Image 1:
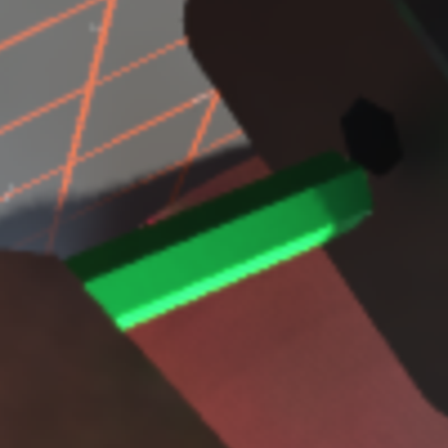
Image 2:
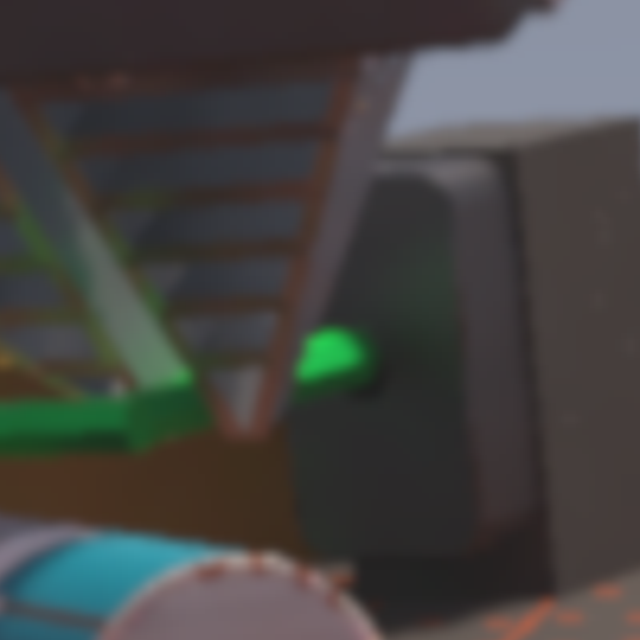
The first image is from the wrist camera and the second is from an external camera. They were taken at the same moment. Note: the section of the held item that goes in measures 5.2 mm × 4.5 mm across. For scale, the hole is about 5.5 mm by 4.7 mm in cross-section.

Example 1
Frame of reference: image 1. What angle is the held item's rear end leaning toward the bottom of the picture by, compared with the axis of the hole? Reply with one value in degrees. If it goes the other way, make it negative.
0.0

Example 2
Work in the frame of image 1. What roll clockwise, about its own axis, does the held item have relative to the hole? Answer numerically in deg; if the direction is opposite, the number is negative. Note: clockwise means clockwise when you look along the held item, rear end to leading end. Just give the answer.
-1.2
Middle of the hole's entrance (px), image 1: (370, 137)
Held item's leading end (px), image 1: (346, 187)
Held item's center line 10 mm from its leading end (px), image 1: (222, 239)
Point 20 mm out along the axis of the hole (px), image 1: (117, 241)
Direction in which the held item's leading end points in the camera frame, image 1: [0.86, -0.33, 0.38]
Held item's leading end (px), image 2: (355, 356)
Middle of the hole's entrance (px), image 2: (363, 375)
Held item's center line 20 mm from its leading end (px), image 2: (247, 386)
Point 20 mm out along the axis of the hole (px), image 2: (255, 406)
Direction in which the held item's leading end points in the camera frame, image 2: [0.63, -0.11, 0.77]
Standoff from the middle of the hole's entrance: 3 mm
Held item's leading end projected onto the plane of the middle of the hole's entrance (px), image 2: (371, 351)
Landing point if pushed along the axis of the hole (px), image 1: (381, 172)
